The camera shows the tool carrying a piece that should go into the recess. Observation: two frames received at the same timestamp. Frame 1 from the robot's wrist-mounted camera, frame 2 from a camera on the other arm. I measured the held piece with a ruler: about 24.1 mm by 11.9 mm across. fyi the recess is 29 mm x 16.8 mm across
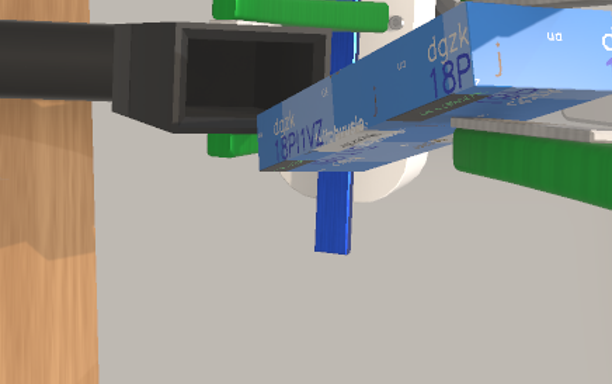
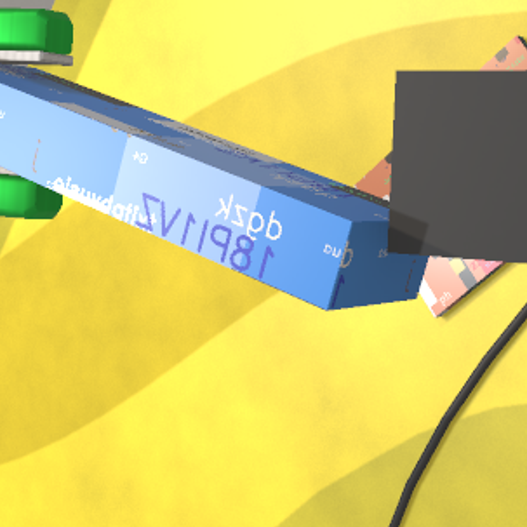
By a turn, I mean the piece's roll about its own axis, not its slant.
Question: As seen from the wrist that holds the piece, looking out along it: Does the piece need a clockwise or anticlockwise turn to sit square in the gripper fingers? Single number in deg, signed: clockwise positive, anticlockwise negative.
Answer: 0
